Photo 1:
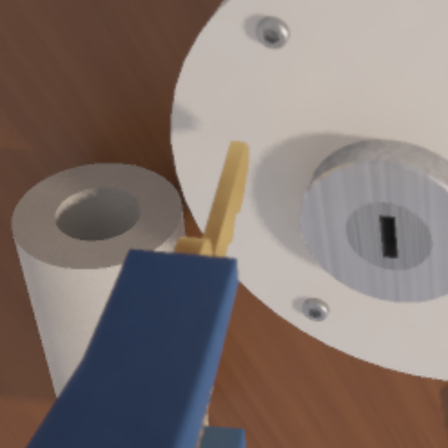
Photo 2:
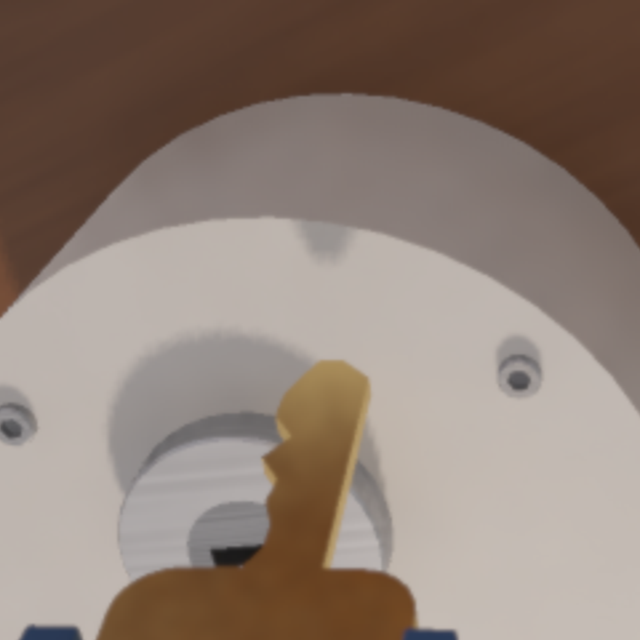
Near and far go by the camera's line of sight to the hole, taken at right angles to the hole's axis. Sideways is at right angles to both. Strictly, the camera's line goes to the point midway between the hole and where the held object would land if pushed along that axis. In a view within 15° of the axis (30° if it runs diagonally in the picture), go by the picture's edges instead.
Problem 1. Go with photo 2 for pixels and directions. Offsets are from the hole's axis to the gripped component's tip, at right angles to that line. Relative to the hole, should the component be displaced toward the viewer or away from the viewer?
Away from the viewer
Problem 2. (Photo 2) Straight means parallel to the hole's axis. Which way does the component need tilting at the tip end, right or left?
Right
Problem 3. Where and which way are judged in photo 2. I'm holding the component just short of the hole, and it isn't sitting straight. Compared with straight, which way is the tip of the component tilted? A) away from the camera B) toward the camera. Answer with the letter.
B
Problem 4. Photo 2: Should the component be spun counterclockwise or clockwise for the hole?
Counterclockwise
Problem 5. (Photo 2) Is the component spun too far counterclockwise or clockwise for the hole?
Clockwise
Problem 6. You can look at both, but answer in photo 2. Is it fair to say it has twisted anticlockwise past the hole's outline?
No
